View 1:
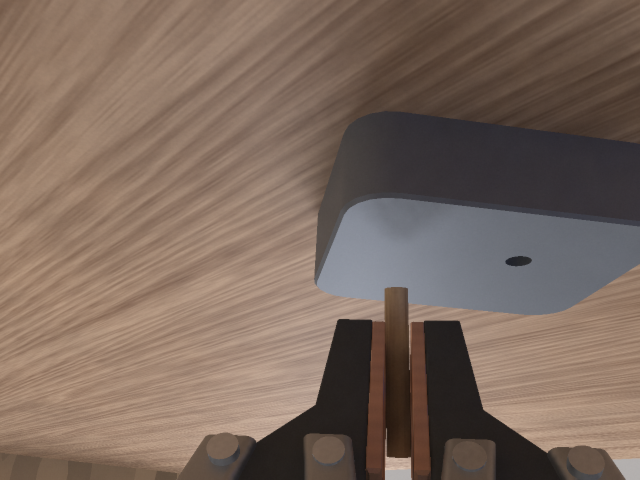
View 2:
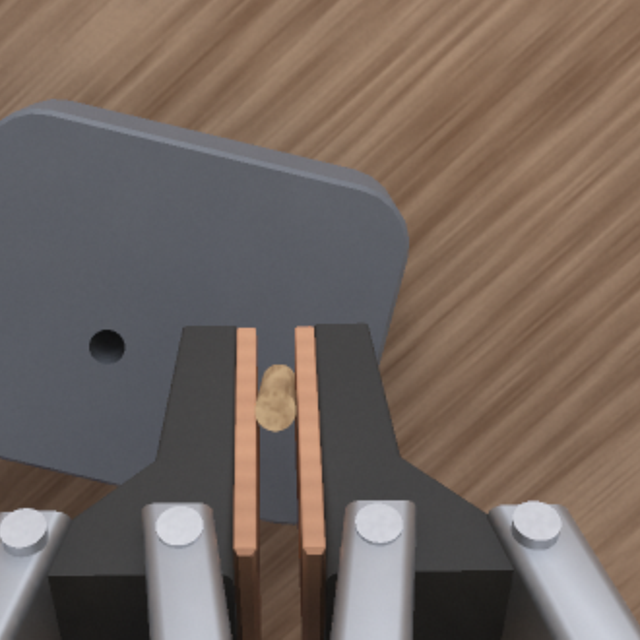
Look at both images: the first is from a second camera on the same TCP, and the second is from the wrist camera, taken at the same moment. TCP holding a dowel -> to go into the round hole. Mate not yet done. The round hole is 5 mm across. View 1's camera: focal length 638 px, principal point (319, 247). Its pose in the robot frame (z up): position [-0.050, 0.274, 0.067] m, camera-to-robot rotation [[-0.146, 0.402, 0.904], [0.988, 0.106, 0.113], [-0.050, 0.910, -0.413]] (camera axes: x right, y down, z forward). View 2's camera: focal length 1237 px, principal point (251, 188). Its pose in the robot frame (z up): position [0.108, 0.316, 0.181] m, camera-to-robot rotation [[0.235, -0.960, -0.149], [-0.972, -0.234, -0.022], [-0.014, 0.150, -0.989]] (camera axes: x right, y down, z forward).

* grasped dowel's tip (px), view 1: (396, 288)
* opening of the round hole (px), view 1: (518, 261)
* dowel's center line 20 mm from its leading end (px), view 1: (398, 397)
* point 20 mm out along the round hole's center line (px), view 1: (527, 363)
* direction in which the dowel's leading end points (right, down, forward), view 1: [0.01, -0.97, 0.22]
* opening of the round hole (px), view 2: (107, 347)
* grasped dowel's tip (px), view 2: (279, 381)
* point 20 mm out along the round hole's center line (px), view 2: (85, 392)
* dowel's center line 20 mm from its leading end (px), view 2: (276, 399)
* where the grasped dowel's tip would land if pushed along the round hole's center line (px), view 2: (278, 365)
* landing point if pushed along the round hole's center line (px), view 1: (396, 254)
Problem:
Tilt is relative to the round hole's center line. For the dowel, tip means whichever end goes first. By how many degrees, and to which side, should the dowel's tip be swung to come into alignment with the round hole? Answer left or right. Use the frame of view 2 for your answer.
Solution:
4 degrees, left
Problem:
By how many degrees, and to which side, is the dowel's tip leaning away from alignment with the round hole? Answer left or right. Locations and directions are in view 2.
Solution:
4 degrees, right
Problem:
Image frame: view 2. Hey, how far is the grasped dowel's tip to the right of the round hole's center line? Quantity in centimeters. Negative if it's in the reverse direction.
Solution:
2.36
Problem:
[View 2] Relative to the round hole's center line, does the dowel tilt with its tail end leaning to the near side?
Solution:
yes
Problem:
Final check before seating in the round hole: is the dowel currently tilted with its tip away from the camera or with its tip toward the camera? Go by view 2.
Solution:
It is tilted with its tip 11° away from the camera.
